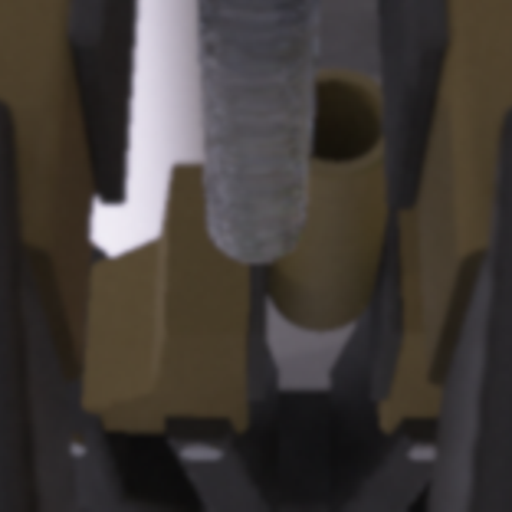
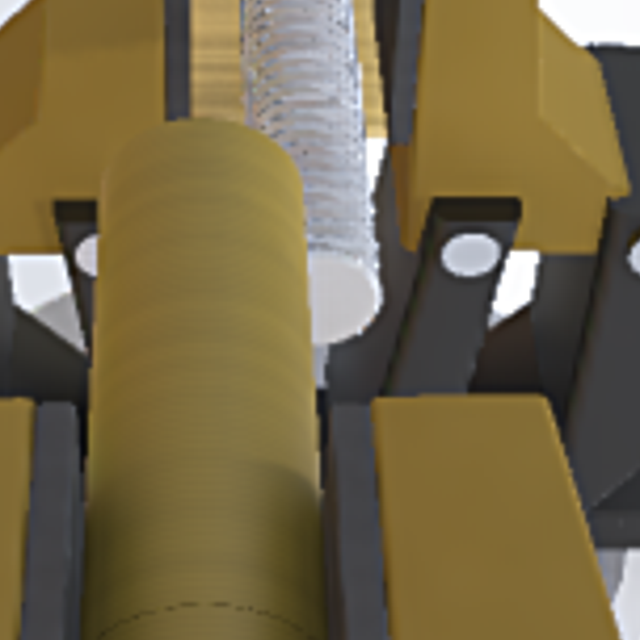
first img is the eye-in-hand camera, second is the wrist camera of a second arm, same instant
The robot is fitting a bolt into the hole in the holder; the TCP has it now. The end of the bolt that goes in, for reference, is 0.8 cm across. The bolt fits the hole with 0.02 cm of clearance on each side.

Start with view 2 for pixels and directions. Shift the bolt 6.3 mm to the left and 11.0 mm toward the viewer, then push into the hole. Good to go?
Yes. It's already straight, so go ahead.
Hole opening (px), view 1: [336, 120]
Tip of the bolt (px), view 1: [256, 220]
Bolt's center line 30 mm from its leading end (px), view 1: [258, 20]
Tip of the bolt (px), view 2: [315, 302]
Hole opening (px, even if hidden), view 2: [201, 191]
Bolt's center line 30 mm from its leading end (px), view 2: [296, 8]
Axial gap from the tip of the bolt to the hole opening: 2.2 mm
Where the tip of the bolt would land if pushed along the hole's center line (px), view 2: [317, 328]
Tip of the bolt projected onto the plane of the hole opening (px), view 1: [256, 232]
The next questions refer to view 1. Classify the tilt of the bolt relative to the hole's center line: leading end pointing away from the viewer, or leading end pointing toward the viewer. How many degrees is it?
0°
